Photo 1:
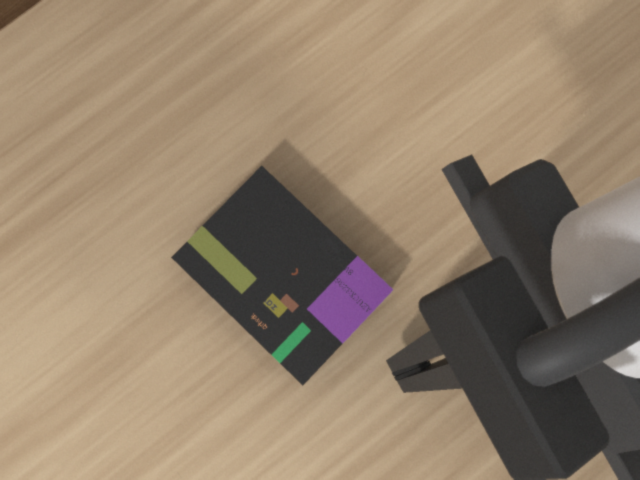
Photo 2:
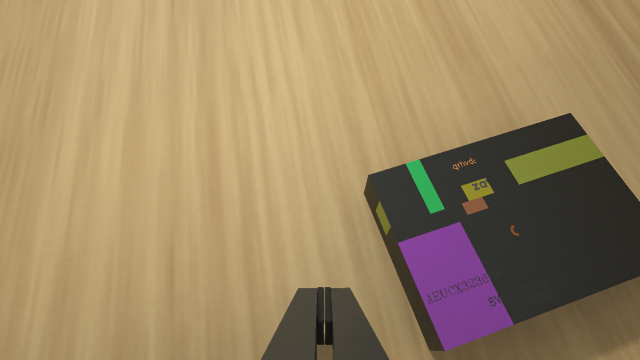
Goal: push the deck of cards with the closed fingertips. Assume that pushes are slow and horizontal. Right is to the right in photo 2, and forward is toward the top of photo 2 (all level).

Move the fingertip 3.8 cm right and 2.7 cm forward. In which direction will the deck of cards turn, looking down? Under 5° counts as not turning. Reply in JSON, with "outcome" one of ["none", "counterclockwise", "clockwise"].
{"outcome": "clockwise"}
